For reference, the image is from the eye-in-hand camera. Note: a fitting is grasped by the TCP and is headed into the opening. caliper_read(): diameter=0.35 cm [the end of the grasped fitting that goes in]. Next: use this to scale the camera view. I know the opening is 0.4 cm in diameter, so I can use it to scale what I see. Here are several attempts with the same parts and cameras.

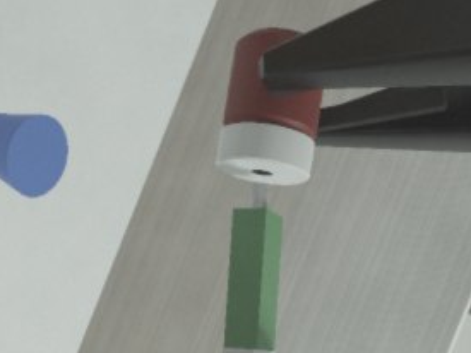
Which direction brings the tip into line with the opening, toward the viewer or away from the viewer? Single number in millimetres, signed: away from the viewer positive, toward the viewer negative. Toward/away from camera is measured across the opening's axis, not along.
0.0
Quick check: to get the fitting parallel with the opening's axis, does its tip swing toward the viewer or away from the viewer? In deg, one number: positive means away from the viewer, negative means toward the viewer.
-1
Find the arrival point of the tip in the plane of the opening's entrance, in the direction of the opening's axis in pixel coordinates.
[262, 172]

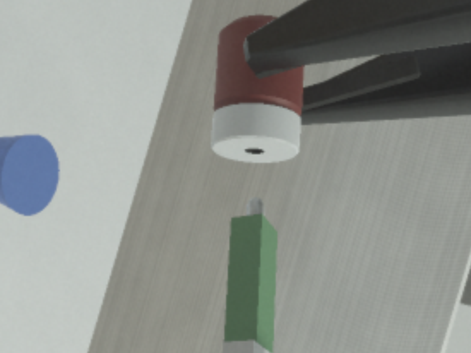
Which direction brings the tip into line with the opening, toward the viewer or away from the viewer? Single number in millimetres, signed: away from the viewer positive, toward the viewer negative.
-1.5
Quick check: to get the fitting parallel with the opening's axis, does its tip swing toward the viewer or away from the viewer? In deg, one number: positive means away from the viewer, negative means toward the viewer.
-14
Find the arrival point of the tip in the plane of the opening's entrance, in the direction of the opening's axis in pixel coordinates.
[259, 153]

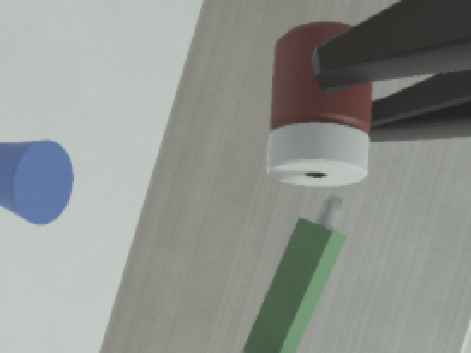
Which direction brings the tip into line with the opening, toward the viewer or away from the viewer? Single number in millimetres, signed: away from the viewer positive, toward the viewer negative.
1.8
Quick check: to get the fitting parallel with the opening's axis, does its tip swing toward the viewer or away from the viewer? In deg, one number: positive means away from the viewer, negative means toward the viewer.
11
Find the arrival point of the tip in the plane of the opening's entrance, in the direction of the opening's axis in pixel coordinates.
[338, 173]

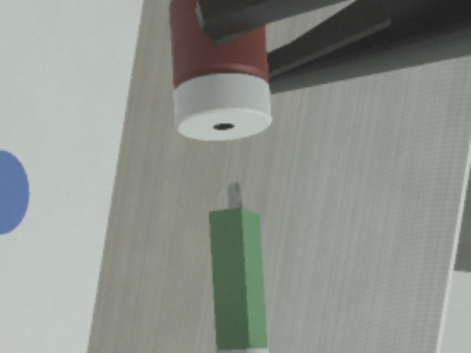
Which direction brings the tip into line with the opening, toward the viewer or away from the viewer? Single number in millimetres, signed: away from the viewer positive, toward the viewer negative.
-2.3
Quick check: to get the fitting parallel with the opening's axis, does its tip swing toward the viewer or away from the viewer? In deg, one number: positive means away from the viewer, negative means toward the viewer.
0
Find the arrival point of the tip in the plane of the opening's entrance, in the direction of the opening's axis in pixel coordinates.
[229, 130]

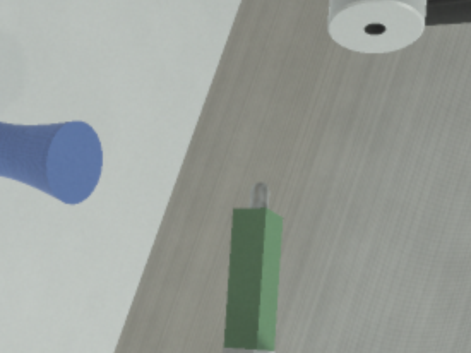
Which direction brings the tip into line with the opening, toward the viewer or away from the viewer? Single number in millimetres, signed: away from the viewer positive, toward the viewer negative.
-3.1
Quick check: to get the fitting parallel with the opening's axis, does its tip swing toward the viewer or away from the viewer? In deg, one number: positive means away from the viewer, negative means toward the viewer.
7
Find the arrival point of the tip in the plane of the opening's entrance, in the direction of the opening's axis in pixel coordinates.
[276, 33]

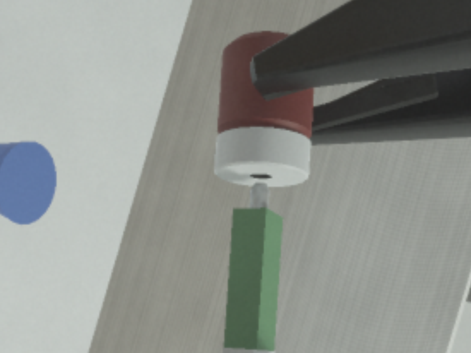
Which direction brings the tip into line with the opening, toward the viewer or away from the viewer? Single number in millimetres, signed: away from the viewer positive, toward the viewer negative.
0.0
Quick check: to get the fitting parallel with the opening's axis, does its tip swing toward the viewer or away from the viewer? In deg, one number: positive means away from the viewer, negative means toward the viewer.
0
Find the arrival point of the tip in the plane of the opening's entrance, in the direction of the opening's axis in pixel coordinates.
[261, 176]

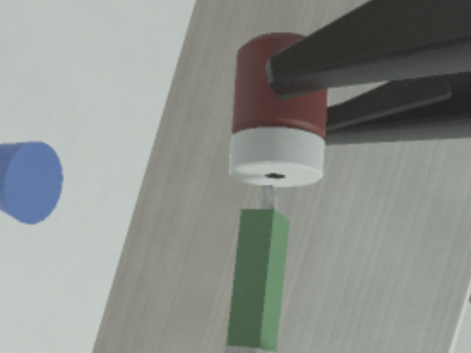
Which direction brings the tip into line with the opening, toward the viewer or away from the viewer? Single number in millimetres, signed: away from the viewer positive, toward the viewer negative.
-0.5
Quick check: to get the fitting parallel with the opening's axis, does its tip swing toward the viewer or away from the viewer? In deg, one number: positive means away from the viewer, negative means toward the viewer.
-3
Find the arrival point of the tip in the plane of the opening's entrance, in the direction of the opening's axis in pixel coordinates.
[269, 176]

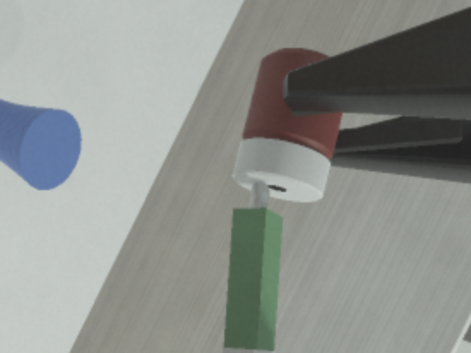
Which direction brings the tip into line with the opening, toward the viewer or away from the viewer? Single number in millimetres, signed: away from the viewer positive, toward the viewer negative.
2.6
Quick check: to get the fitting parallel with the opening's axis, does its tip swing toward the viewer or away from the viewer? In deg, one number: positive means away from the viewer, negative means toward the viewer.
0
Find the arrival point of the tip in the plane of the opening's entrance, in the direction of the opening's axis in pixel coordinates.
[261, 181]
